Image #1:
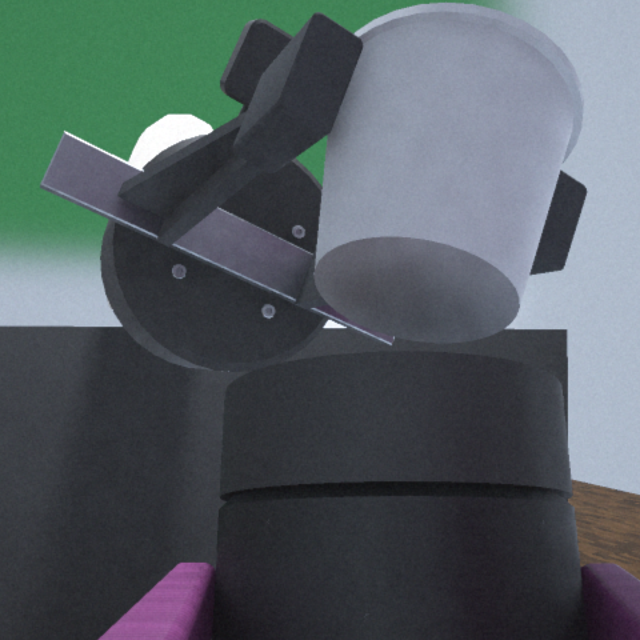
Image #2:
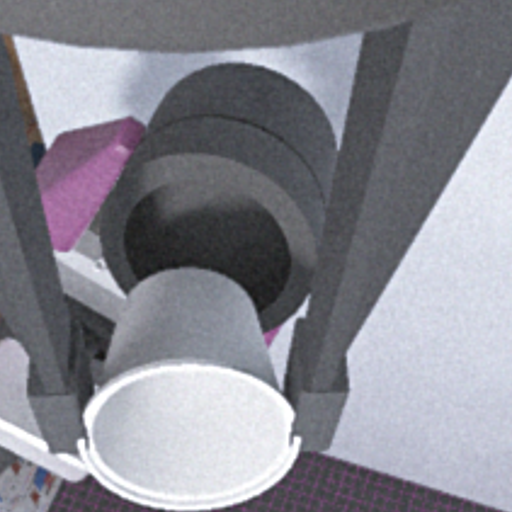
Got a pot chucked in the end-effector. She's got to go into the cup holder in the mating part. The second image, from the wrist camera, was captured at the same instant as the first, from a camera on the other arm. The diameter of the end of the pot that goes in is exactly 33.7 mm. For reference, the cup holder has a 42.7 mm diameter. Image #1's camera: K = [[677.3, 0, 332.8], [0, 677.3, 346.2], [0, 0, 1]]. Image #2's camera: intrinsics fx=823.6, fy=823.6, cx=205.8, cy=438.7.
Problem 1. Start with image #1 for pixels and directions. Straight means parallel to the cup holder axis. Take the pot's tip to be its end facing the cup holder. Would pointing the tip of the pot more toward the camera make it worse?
Yes

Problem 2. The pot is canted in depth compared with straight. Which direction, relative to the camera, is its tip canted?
Toward the camera

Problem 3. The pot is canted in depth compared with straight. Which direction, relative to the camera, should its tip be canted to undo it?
Away from the camera

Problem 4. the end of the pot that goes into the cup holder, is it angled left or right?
left

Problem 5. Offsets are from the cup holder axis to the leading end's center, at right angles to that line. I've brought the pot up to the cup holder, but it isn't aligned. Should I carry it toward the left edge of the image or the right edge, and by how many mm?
The left edge, 4 mm

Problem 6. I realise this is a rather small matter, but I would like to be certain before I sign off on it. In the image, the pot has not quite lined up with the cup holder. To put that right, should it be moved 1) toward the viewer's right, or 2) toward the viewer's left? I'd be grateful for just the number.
2

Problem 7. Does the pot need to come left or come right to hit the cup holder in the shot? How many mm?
Left, 4 mm

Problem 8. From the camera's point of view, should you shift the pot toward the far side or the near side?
The far side

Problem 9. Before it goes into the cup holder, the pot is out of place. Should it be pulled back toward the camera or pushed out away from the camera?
Pushed out
